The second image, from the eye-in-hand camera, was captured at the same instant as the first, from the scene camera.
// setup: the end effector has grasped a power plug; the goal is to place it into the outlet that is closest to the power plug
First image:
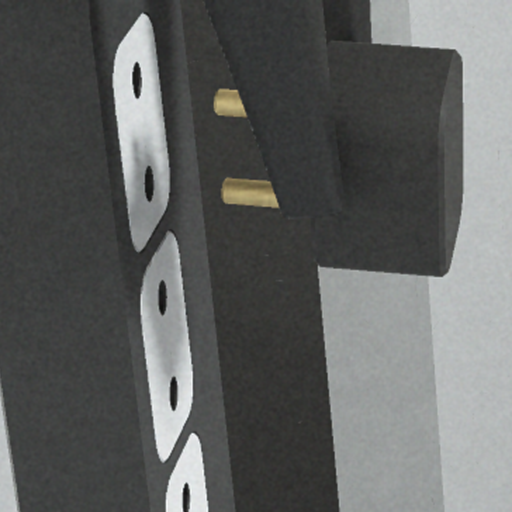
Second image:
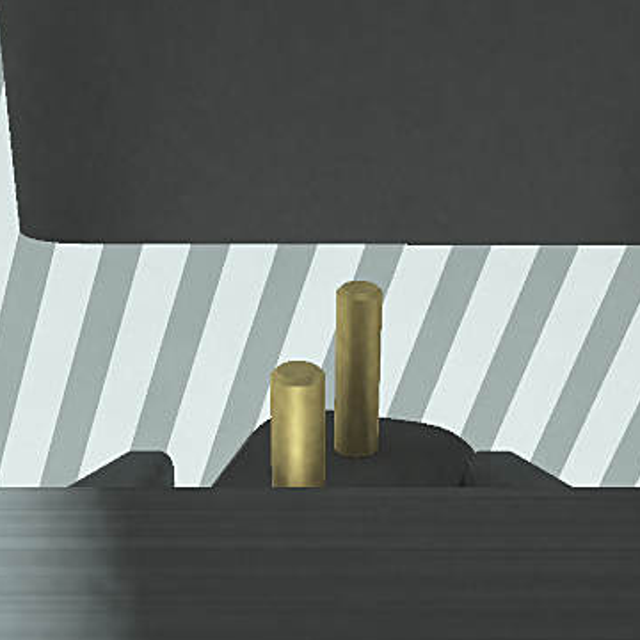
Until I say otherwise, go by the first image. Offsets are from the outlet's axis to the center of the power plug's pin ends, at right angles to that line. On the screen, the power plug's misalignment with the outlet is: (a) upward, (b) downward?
(b) downward

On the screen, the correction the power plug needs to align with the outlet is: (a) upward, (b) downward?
(a) upward

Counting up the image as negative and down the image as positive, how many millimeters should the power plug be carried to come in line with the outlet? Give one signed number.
-2.6 mm

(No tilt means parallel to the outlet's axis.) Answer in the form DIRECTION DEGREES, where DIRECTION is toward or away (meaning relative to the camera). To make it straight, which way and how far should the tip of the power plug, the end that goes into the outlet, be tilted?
away 2

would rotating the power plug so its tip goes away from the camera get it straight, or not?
yes

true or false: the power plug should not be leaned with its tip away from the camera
false

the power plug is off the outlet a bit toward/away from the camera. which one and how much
toward, 5.1 mm

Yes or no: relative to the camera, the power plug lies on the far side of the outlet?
No

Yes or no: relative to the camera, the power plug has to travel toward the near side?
No

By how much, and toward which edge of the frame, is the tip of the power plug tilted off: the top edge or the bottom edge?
5° toward the top edge

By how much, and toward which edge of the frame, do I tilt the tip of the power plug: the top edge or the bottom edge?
5° toward the bottom edge

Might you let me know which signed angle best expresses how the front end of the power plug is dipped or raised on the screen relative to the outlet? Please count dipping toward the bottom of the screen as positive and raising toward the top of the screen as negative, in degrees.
-5°
